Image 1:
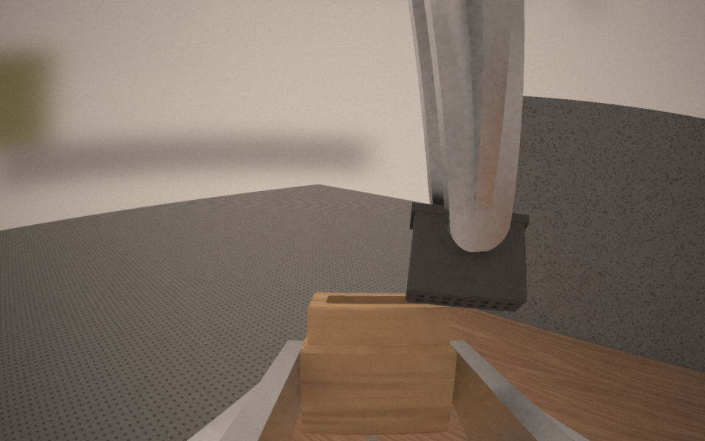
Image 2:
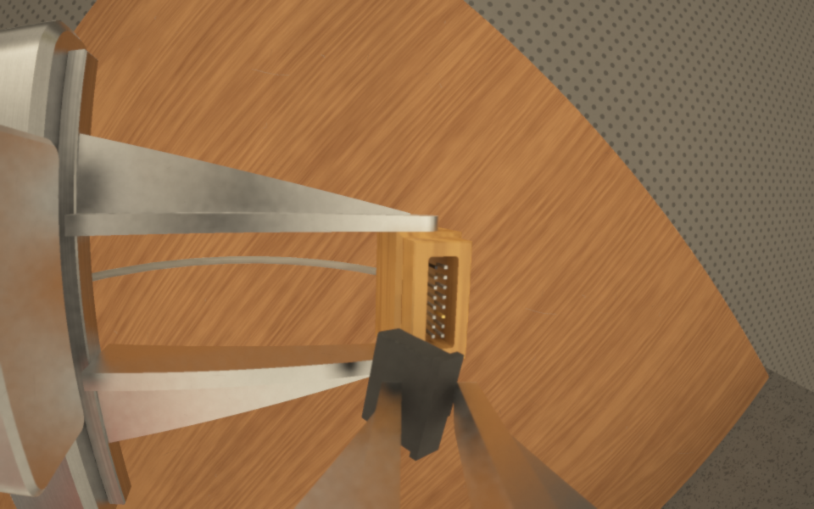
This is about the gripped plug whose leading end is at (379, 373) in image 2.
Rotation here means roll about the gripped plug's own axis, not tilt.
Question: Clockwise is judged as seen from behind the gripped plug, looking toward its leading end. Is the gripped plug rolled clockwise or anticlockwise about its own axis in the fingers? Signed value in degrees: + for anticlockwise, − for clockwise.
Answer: -15

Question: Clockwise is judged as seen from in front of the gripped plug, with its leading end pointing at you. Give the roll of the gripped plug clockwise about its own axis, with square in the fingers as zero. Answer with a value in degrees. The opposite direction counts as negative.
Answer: -15
